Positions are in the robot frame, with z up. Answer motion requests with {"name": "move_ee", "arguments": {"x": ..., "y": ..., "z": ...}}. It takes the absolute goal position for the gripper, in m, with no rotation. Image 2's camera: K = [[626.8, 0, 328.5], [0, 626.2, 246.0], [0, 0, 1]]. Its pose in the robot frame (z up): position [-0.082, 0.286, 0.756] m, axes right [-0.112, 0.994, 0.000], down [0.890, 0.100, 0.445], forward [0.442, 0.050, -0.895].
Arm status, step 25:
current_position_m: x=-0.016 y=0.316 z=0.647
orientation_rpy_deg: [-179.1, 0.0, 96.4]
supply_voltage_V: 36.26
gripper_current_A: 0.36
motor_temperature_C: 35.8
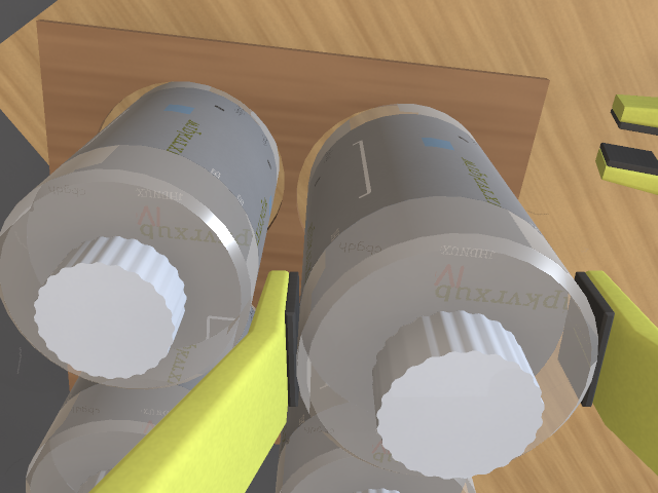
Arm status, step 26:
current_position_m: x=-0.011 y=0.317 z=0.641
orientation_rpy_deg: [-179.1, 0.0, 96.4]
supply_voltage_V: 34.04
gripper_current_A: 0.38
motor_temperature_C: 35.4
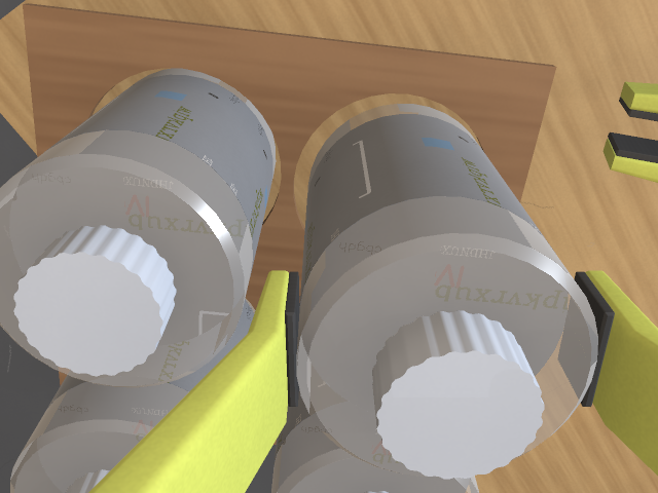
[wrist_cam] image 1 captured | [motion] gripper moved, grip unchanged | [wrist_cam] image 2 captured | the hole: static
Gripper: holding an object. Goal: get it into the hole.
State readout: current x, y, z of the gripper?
x=-0.011 y=0.317 z=0.641

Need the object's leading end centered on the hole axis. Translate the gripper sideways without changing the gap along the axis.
{"name": "move_ee", "arguments": {"x": -0.010, "y": 0.315, "z": 0.641}}

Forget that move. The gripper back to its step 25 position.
{"name": "move_ee", "arguments": {"x": -0.016, "y": 0.316, "z": 0.647}}
